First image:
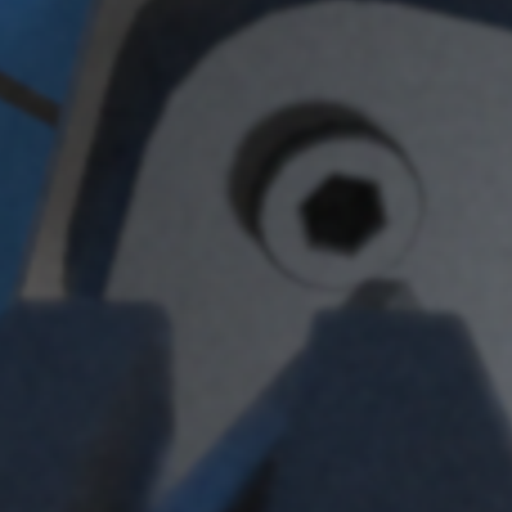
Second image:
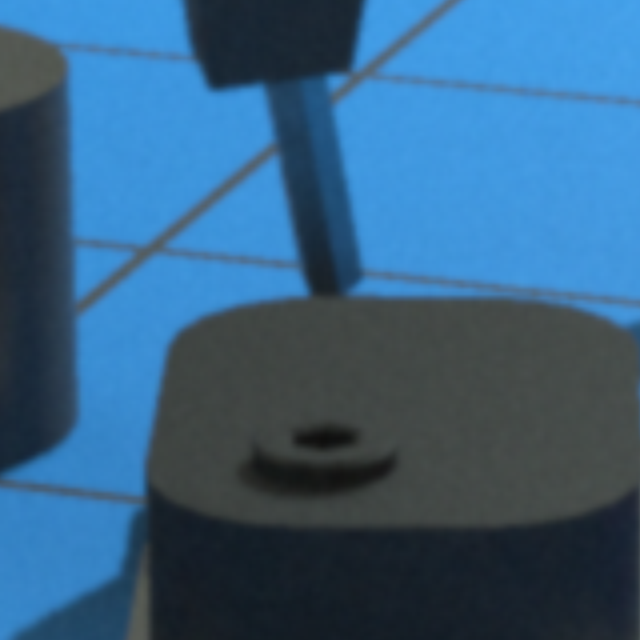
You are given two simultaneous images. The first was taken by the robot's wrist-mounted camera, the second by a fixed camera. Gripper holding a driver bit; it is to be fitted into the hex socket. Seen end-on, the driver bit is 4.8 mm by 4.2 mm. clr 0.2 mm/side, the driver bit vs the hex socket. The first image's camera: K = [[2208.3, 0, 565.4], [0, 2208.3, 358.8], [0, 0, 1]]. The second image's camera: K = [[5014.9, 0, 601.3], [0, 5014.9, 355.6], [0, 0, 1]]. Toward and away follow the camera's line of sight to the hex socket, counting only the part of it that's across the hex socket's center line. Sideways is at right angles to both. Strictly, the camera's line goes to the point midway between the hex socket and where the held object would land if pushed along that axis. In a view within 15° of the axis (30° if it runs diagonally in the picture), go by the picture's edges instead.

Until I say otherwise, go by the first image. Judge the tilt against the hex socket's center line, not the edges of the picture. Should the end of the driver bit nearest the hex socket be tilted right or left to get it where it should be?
left
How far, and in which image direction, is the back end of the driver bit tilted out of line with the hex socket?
15° to the left
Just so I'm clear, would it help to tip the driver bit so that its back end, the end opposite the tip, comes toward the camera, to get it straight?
No
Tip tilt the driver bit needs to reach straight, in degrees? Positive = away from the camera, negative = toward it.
-24°
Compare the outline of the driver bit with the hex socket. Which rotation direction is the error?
Counterclockwise
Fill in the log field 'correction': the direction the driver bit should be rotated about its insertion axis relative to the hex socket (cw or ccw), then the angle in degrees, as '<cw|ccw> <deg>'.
cw 17
